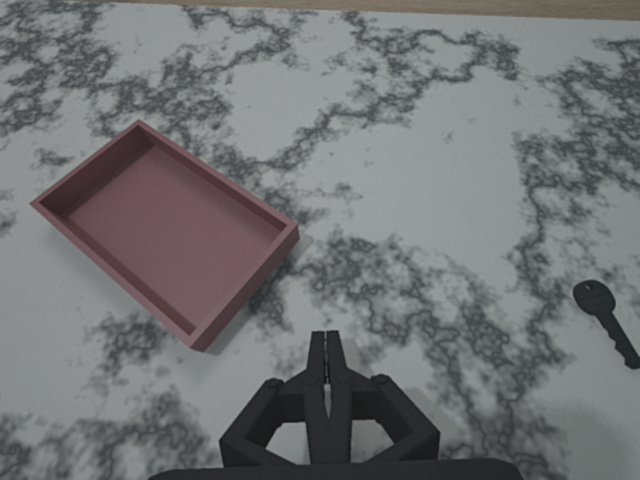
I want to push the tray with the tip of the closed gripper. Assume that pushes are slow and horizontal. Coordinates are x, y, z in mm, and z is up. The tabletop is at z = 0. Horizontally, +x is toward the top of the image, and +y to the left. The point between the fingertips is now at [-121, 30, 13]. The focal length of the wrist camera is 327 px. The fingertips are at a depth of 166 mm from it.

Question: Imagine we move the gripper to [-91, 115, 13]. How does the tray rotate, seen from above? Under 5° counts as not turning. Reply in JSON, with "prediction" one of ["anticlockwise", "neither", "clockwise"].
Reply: {"prediction": "clockwise"}

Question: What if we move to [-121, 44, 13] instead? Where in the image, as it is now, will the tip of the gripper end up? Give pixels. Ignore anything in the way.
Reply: [299, 342]
